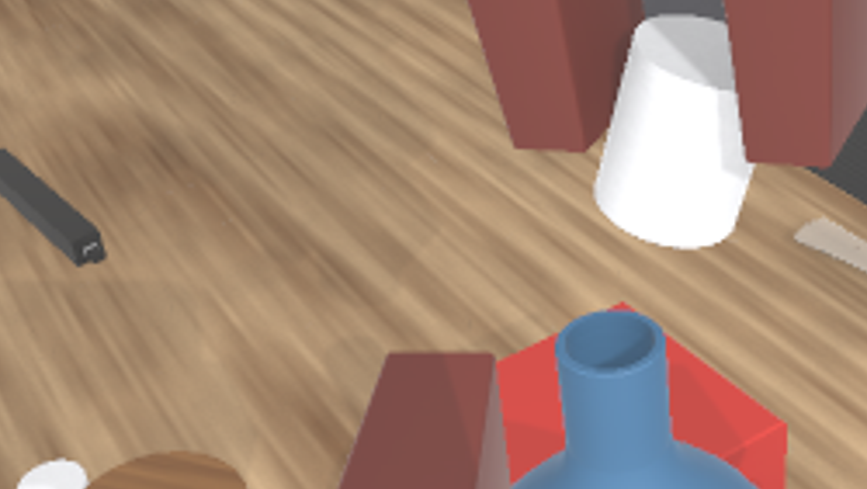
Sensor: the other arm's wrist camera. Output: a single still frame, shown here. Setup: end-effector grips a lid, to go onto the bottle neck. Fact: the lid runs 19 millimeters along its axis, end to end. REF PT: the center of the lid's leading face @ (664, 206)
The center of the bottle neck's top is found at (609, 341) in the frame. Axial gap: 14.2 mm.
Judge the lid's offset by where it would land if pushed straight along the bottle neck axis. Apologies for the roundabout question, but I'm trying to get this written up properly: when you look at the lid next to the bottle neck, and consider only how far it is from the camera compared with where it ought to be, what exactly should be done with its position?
Move it closer to the camera
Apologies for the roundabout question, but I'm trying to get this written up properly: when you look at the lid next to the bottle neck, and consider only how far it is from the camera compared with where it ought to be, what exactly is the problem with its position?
It's too far from the camera
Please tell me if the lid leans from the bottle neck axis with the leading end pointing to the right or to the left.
left
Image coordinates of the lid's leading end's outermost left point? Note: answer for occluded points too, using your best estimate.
(593, 194)
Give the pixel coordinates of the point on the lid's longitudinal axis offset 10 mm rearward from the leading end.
(687, 128)
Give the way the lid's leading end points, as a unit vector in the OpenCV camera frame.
[-0.23, 0.79, 0.57]
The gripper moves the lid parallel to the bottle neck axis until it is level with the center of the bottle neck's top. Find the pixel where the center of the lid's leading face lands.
(670, 312)
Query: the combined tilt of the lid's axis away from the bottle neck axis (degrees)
17
